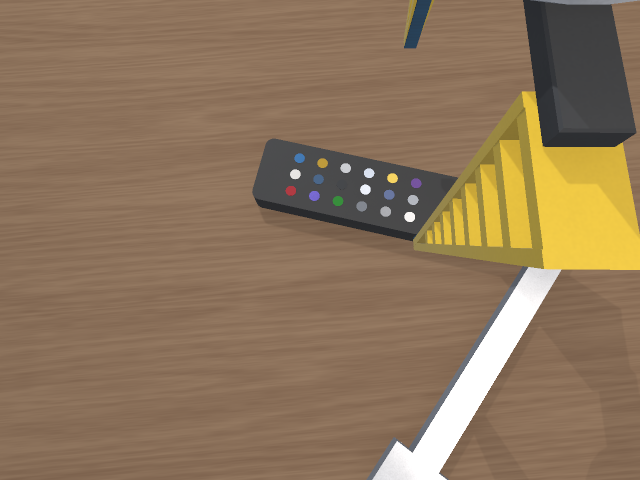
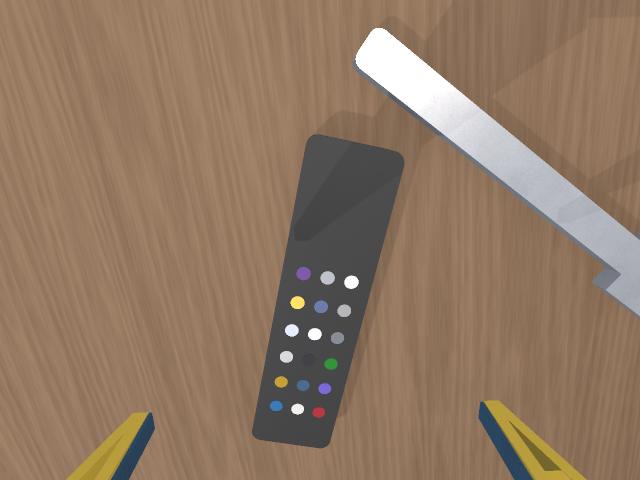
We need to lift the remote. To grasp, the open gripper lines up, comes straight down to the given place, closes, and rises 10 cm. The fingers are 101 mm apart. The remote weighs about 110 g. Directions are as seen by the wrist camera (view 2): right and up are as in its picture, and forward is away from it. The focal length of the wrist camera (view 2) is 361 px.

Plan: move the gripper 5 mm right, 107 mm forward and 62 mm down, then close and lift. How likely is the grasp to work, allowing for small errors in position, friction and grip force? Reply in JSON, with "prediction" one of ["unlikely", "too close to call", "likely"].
{"prediction": "unlikely"}

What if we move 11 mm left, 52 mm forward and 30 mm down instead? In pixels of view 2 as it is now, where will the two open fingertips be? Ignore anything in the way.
(183, 428) and (405, 420)
